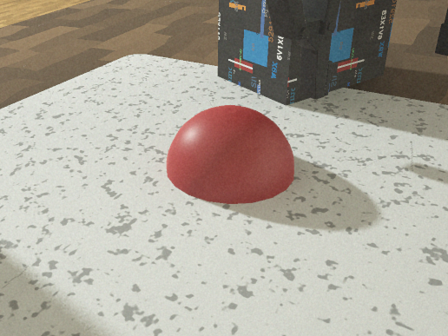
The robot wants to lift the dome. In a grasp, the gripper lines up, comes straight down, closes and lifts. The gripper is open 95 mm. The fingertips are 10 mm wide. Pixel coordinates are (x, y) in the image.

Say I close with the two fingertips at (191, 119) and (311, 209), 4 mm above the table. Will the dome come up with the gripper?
Yes
